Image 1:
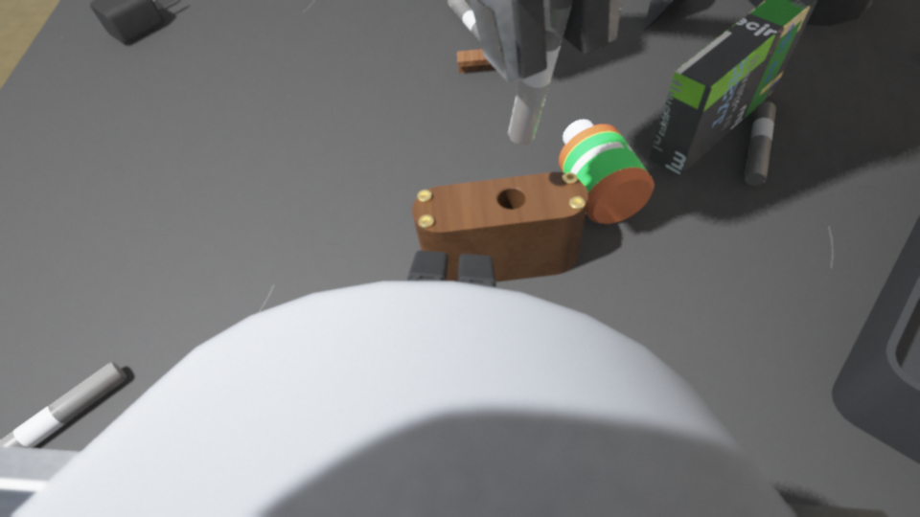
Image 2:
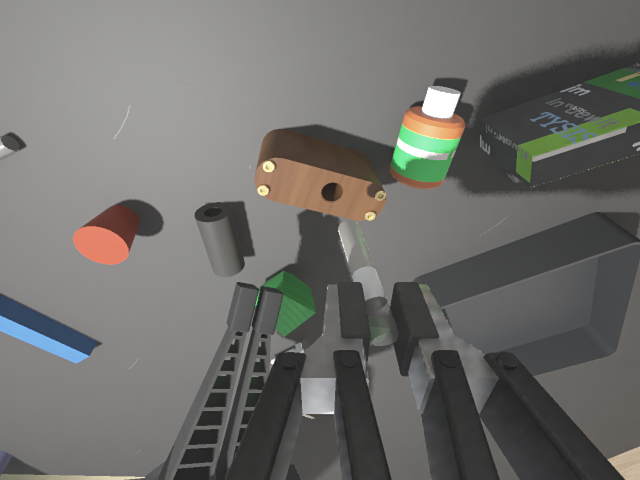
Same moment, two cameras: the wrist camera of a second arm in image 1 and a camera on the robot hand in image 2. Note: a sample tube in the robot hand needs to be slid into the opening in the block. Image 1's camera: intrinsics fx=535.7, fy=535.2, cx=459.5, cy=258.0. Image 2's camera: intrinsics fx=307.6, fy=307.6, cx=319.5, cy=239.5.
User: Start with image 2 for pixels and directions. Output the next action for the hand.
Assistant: Swing the sample tube's tail end 4° to the left and 9° nearer to the camera, pivoting on its tip. Shift the sample tube 4.0 mm to the left. Then guide it straight in.
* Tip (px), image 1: [521, 136]
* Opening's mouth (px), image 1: [511, 197]
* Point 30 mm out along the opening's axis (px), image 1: [511, 141]
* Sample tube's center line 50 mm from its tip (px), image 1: [552, 9]
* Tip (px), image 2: [348, 226]
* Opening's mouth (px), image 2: [332, 192]
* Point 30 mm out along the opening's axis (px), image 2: [339, 226]
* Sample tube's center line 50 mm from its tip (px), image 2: [383, 330]
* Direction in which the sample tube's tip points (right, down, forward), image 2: [-0.17, -0.72, 0.67]
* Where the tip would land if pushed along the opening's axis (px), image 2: [340, 191]
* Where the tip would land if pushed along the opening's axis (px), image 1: [520, 193]
